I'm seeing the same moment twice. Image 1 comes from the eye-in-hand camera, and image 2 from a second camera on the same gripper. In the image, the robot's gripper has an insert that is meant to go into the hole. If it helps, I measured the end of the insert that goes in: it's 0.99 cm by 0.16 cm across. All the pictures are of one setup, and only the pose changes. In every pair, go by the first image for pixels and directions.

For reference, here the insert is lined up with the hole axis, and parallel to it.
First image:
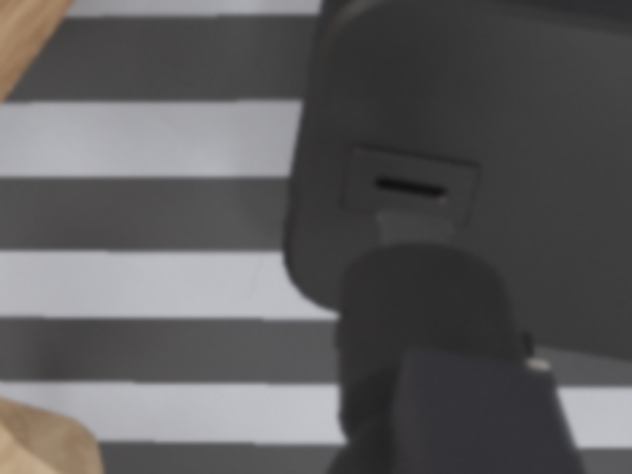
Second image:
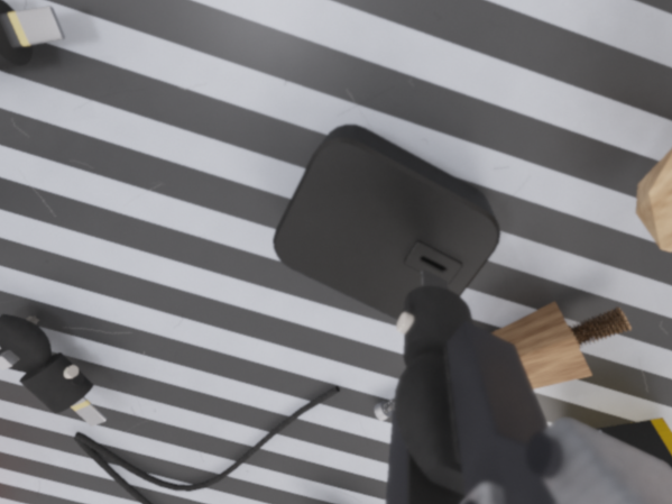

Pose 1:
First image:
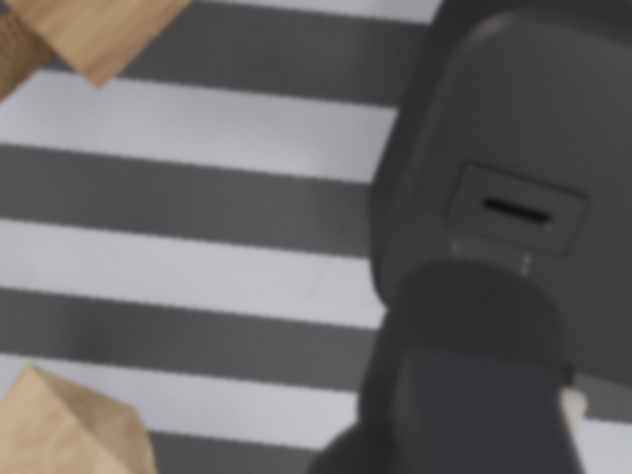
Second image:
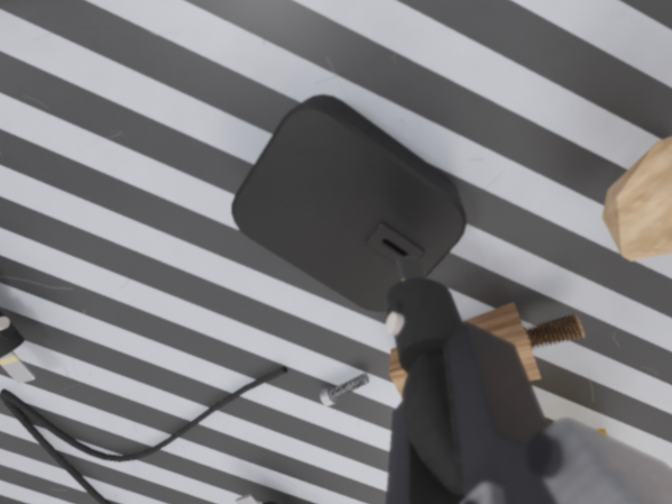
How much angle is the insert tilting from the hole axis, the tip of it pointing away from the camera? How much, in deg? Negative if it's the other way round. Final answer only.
8
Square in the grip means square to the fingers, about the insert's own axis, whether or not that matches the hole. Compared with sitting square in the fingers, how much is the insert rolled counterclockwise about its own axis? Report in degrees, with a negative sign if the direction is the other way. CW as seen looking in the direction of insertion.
0
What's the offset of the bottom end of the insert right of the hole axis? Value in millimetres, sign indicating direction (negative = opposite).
-5
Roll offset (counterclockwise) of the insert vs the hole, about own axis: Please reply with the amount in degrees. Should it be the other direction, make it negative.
7
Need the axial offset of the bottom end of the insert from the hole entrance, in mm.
7

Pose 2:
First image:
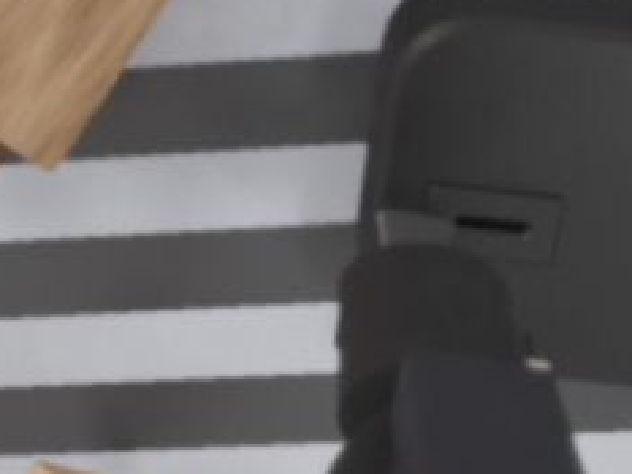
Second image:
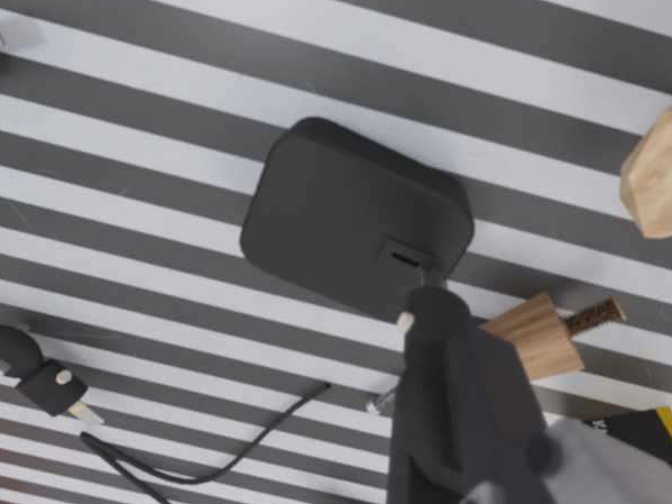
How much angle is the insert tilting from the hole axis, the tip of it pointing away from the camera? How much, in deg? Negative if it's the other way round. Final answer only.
-3
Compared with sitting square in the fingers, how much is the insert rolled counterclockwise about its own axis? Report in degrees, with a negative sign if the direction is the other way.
0
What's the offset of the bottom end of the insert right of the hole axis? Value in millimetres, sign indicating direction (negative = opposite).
-10
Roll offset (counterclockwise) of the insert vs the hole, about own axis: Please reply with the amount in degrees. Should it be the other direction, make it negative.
-3
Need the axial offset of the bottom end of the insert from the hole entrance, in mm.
1

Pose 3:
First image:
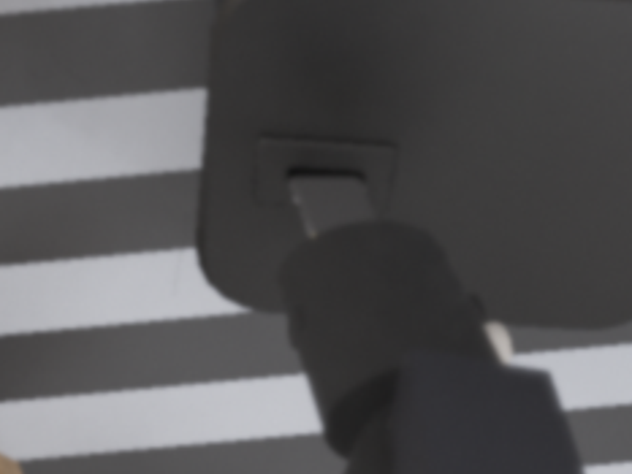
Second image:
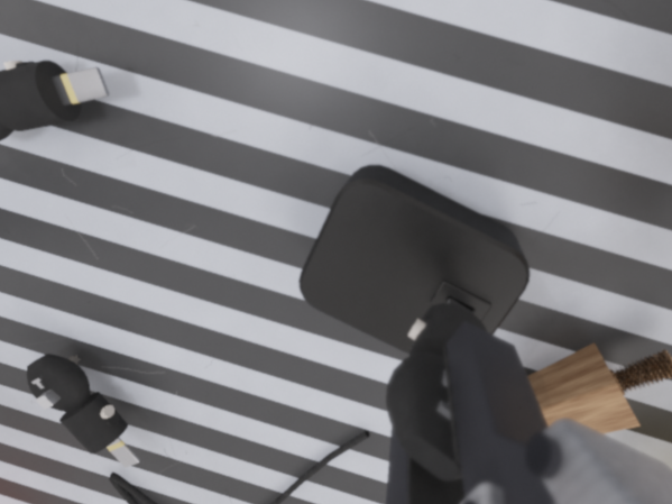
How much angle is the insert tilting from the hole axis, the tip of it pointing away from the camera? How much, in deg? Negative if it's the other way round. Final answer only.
-7
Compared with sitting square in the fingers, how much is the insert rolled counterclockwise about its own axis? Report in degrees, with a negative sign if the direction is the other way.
1
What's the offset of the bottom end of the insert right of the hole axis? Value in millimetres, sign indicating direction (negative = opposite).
0
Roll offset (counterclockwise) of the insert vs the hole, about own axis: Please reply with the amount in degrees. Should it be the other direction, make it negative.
-3
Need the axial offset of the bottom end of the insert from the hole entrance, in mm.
1
